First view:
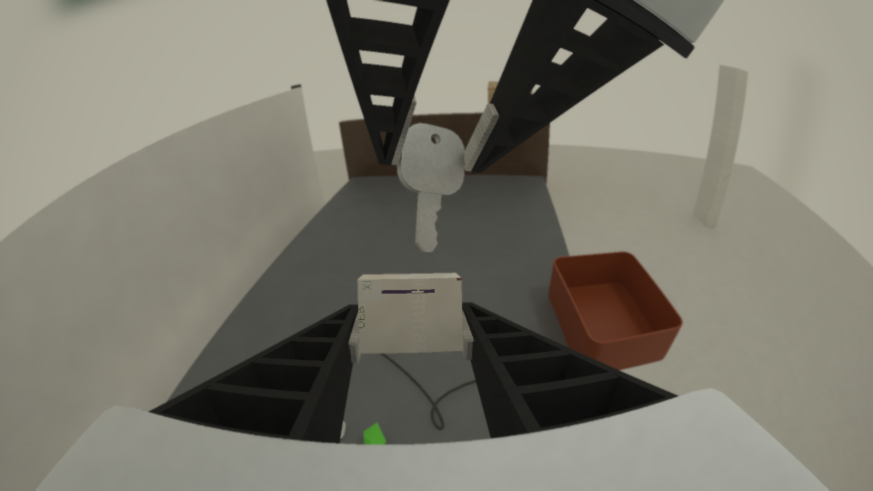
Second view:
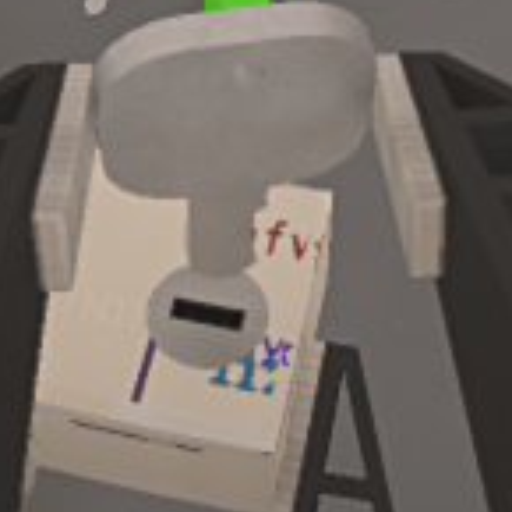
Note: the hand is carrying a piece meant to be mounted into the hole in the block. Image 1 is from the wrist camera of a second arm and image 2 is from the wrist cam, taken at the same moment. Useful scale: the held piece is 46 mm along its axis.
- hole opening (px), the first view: (422, 273)
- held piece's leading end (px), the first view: (427, 251)
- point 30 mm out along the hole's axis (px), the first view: (421, 187)
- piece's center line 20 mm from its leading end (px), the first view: (430, 195)
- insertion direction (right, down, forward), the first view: [0.02, 1.00, -0.09]
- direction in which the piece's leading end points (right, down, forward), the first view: [-0.05, 1.00, -0.04]
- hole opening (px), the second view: (207, 314)
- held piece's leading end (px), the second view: (224, 267)
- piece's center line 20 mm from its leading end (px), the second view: (229, 179)
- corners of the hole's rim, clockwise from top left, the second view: (174, 296), (246, 311), (241, 332), (168, 317)
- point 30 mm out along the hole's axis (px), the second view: (194, 168)
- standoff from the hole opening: 7.7 mm
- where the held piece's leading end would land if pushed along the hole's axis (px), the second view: (226, 300)
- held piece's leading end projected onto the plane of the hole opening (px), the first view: (427, 273)

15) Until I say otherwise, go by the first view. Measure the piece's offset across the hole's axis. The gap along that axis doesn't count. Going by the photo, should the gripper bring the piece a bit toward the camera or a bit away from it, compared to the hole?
A bit toward the camera, 2.4 mm.

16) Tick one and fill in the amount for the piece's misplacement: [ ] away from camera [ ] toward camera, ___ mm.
Away from camera, 2.4 mm

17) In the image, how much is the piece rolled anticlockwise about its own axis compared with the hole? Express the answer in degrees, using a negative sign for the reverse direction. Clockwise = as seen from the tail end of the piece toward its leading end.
23.6

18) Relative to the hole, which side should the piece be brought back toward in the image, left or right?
Left

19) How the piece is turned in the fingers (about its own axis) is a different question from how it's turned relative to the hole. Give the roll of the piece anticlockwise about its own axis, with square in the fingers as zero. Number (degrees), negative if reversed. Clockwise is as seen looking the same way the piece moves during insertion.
8.7

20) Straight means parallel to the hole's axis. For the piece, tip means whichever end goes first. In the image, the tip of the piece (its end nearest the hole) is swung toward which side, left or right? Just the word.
left

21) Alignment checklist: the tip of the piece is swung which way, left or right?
left

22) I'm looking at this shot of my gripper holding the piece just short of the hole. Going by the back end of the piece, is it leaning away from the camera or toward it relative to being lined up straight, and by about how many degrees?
Toward the camera, 3.2°

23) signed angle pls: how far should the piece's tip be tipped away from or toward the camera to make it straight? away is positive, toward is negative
-3.2°
